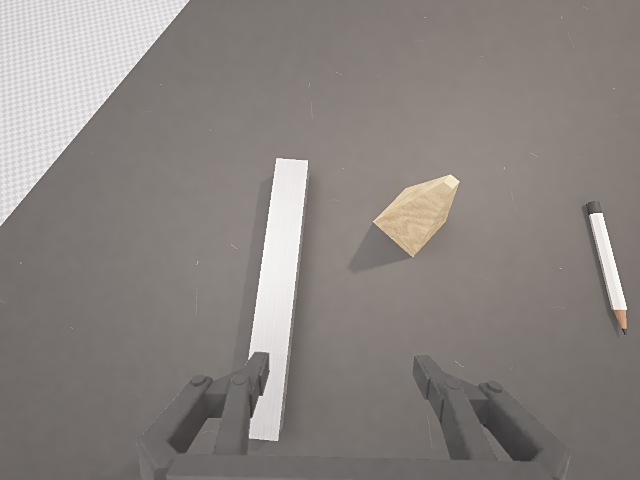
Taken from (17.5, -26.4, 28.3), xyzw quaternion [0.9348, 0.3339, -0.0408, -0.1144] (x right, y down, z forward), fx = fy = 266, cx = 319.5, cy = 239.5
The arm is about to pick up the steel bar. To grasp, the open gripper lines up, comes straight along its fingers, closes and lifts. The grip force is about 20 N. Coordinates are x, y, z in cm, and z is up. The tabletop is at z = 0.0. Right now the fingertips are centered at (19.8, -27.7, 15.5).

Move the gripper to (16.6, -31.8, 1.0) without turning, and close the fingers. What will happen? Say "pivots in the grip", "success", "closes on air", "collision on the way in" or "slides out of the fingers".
pivots in the grip

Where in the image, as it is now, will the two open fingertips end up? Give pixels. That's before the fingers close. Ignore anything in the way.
(244, 343) and (310, 345)

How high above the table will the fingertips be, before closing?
1.0 cm
